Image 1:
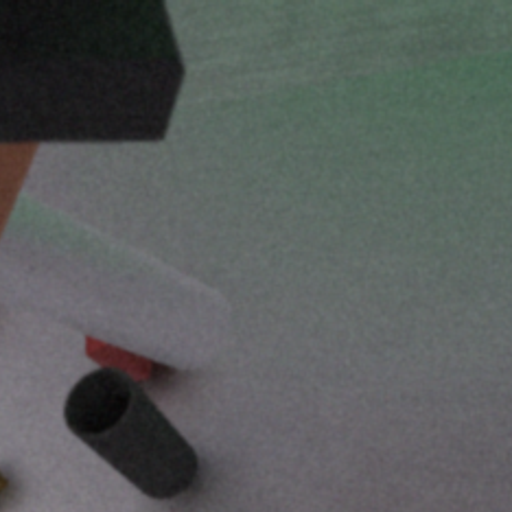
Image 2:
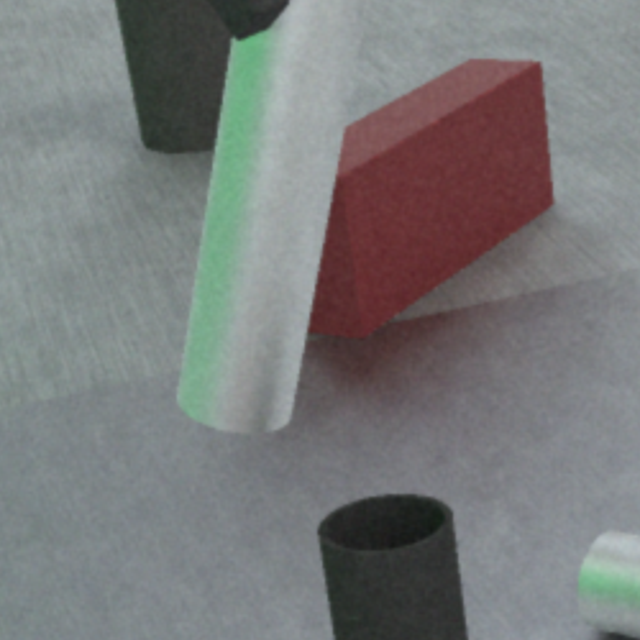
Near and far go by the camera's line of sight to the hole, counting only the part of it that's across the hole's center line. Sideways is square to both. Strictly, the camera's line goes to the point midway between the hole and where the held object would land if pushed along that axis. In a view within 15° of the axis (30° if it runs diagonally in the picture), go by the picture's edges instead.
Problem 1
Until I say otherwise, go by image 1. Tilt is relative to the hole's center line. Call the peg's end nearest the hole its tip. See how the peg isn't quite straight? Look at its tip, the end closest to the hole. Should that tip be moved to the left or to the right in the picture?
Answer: Left

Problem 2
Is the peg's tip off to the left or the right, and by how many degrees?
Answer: The right, 18°

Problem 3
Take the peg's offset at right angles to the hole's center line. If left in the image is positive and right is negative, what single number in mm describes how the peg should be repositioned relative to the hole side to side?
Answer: +32.5 mm

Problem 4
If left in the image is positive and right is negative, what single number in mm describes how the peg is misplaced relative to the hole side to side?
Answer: -32.5 mm

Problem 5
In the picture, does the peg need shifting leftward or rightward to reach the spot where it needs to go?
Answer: It needs shifting leftward.
